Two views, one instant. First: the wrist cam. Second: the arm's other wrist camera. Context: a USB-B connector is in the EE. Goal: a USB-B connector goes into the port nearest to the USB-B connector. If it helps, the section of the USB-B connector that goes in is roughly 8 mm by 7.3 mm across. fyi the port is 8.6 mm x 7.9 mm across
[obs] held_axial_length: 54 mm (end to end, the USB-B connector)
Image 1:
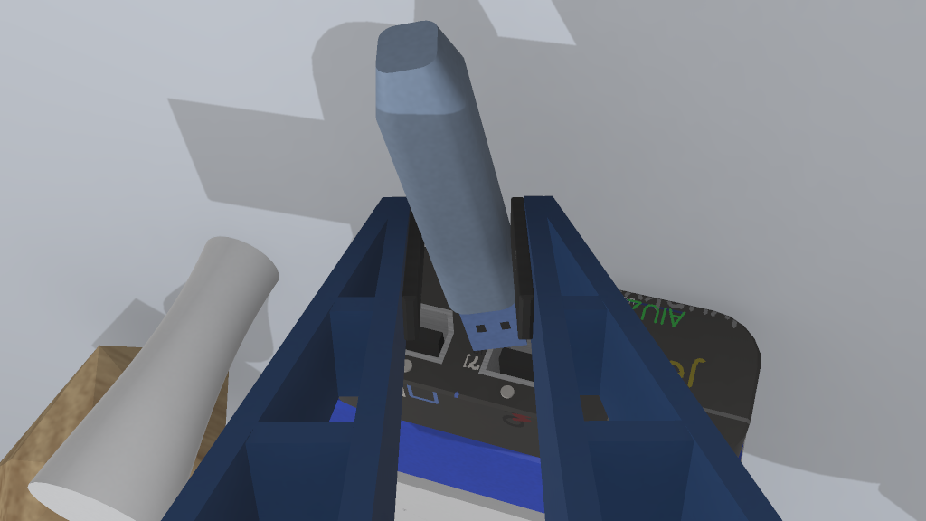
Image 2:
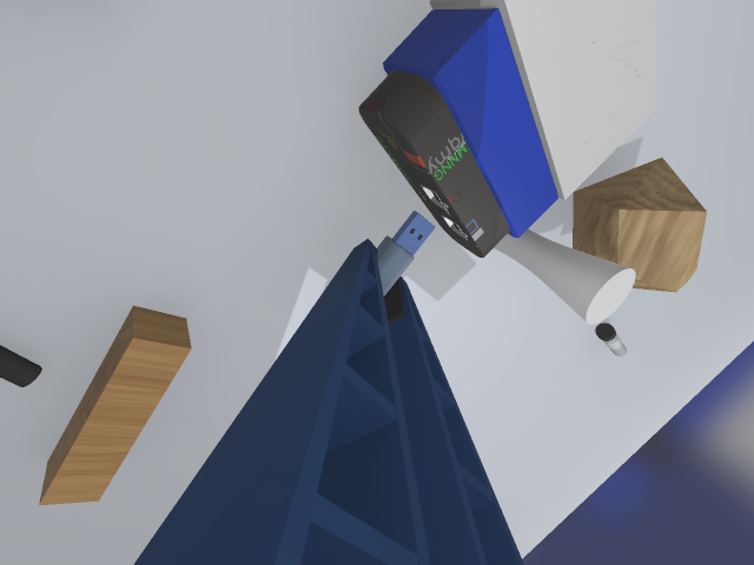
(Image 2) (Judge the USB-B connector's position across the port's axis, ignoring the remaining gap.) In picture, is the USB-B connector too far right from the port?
Yes

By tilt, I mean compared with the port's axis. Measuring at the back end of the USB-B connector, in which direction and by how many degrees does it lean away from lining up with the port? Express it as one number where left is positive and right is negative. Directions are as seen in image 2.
-6°

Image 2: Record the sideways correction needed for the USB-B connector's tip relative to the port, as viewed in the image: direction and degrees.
Right, 6°

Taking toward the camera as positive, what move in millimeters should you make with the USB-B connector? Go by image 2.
1.7 mm

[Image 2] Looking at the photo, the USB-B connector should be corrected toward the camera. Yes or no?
Yes

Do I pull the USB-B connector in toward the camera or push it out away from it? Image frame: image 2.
Pull it in toward the camera, 1.7 mm.

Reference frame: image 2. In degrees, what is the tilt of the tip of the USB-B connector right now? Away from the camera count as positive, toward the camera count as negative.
-5°

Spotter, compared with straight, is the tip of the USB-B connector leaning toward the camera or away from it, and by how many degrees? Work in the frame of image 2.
Toward the camera, 5°
